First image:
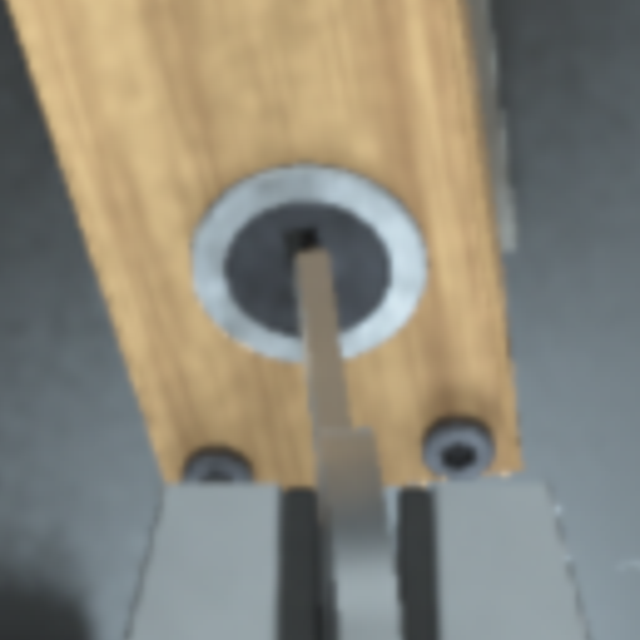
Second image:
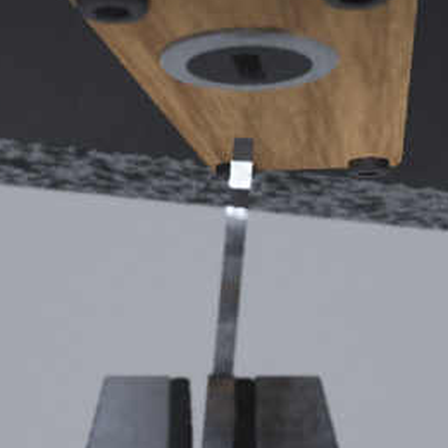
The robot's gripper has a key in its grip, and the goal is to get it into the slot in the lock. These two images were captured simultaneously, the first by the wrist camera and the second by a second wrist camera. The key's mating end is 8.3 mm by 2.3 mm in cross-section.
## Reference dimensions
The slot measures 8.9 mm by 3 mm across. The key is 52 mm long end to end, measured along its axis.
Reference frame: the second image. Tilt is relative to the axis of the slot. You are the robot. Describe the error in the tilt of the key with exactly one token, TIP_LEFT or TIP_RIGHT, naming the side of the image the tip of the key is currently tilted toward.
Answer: TIP_RIGHT
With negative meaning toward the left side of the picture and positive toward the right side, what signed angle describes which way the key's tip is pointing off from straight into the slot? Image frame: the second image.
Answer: +5.2°
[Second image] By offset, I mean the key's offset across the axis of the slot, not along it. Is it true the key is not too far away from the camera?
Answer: No
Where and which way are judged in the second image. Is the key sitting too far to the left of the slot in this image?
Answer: Yes
